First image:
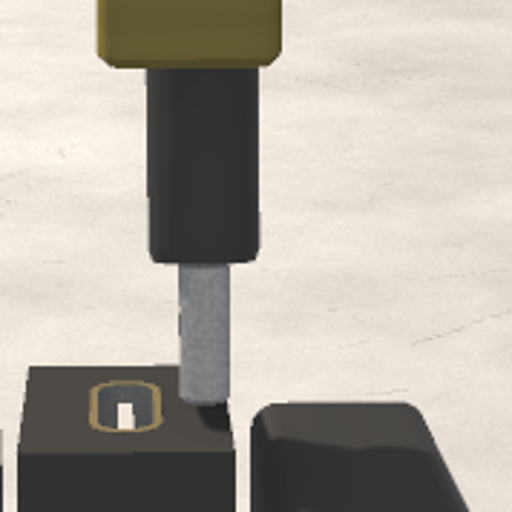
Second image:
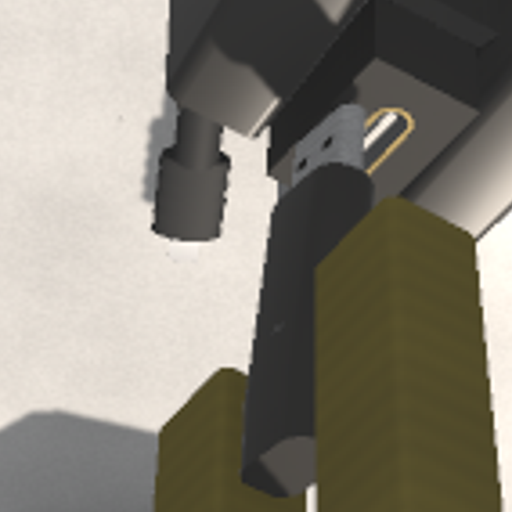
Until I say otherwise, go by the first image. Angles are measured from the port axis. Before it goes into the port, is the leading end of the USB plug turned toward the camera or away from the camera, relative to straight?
toward
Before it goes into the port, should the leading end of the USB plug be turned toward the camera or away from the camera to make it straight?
away
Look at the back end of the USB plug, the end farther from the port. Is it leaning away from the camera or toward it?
Away
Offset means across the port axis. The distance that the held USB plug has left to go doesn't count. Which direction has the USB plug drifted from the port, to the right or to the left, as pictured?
It has drifted to the right.
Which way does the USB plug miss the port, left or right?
right
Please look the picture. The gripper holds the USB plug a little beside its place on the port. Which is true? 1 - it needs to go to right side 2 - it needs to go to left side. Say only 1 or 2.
2
